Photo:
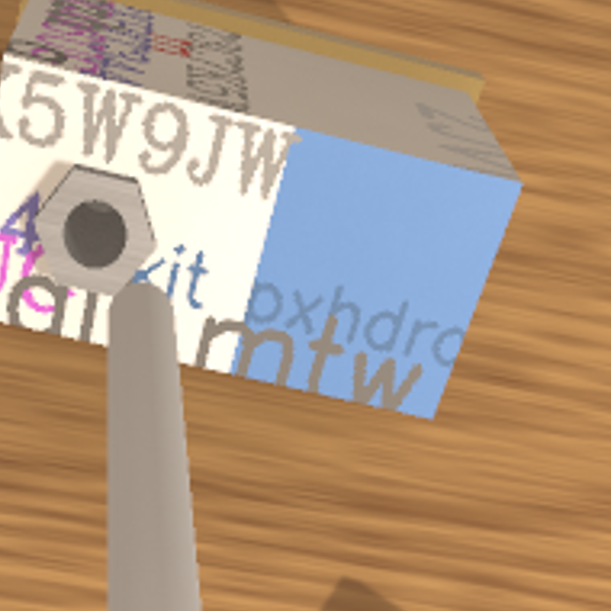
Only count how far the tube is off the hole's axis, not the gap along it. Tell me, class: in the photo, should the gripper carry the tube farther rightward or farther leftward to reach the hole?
It should carry it farther leftward.
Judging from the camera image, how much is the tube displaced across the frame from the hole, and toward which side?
7.2 mm toward the right
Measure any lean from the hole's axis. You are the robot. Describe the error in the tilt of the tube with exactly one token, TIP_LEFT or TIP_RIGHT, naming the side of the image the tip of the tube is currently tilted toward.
TIP_LEFT
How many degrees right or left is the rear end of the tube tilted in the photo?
3° right.
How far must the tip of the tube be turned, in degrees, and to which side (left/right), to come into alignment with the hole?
3 degrees, right
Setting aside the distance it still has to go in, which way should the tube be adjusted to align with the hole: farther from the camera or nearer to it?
Nearer
